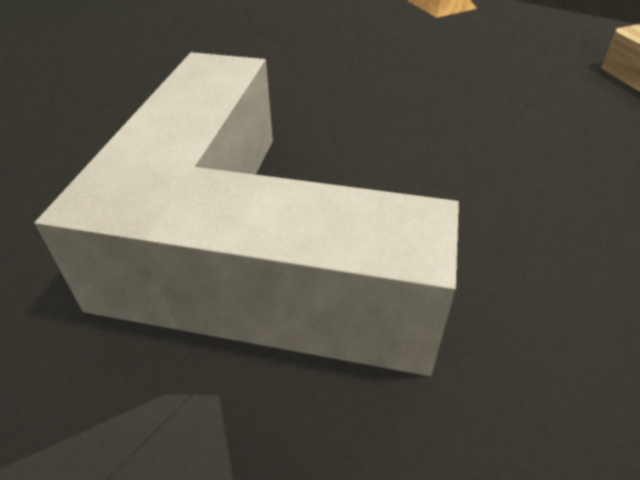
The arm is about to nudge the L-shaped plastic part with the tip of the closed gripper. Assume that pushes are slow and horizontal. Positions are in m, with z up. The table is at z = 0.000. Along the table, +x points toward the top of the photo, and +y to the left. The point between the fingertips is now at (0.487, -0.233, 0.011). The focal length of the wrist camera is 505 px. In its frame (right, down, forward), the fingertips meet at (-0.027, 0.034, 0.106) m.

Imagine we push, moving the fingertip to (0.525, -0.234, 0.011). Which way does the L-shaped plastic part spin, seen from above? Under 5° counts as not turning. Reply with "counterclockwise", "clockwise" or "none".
none
